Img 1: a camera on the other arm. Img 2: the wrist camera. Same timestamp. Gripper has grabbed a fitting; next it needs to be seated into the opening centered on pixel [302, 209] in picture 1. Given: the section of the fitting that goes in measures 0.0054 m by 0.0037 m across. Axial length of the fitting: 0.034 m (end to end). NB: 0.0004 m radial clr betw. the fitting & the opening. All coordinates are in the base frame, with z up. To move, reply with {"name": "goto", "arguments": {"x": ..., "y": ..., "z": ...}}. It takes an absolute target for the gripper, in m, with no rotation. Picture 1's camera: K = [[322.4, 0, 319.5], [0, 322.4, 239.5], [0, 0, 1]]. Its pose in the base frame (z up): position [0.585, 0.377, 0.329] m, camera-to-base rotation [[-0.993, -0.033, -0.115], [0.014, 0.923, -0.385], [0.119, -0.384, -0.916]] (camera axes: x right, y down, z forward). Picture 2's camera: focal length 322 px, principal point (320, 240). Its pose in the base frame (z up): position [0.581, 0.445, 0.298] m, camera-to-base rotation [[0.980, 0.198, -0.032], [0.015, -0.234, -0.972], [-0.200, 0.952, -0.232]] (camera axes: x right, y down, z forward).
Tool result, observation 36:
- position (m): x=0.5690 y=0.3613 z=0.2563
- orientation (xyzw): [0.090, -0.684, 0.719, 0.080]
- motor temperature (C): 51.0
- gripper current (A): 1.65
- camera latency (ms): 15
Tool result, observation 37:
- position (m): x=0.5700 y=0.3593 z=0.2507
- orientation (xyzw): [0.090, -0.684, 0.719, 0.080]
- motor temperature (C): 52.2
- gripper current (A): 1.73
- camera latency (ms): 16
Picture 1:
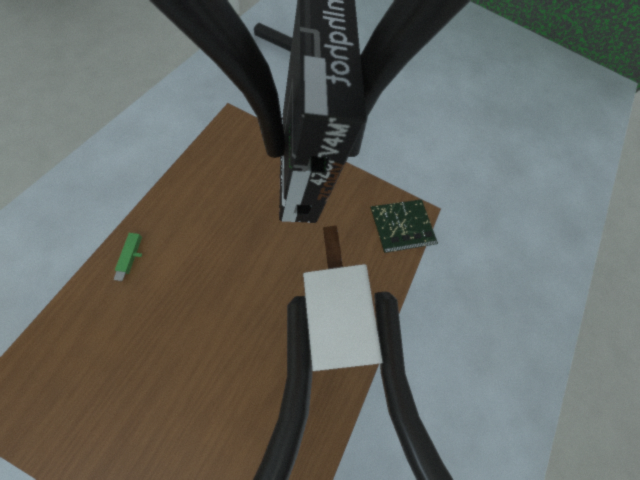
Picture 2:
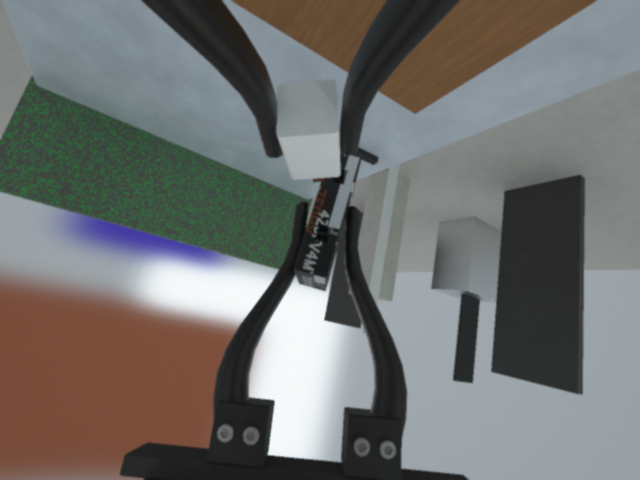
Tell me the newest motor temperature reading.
52.2 C
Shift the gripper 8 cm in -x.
{"name": "goto", "arguments": {"x": 0.4900, "y": 0.3593, "z": 0.2507}}
